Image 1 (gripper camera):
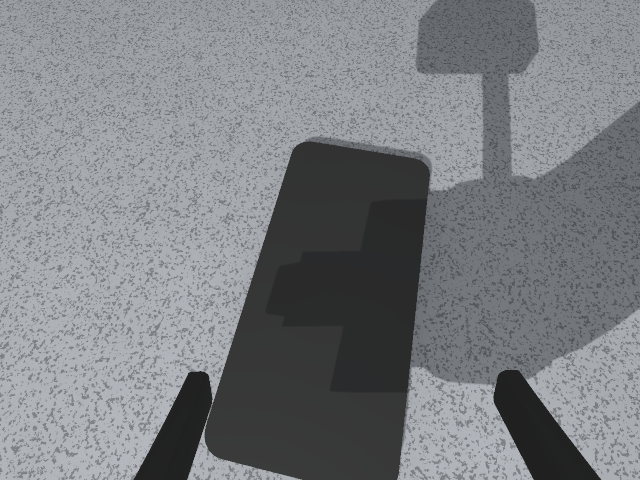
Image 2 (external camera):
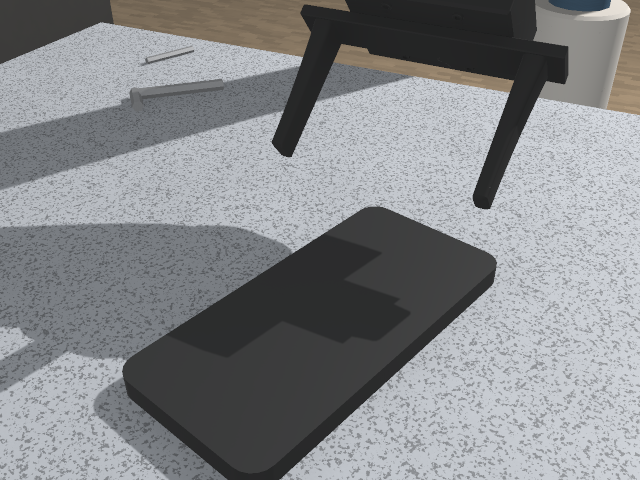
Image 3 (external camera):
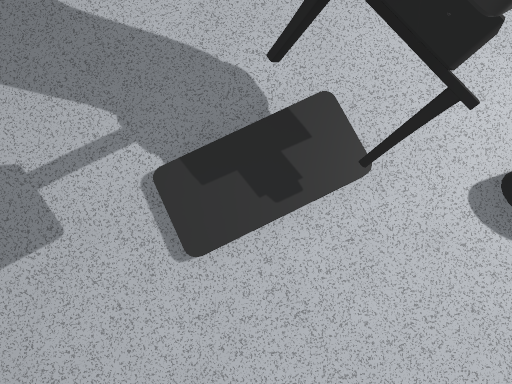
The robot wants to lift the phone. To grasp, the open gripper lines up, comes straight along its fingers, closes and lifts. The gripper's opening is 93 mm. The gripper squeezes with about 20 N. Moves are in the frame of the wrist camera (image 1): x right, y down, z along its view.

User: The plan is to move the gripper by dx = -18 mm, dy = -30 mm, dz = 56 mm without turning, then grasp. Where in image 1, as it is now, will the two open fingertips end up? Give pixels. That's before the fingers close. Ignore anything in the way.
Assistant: [206, 277] and [402, 276]

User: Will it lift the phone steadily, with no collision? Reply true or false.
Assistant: false

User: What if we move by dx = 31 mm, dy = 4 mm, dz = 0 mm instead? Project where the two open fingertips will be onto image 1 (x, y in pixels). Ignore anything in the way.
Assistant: [306, 400] and [591, 399]

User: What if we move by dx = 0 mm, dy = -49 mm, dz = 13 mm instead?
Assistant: [221, 236] and [478, 234]

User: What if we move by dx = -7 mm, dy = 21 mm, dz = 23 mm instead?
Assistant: [209, 418] and [449, 417]

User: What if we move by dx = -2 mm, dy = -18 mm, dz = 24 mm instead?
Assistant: [223, 316] and [462, 315]

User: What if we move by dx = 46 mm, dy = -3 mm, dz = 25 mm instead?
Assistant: [346, 354] and [584, 353]

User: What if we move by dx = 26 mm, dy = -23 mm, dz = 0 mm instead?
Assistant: [290, 315] and [575, 313]
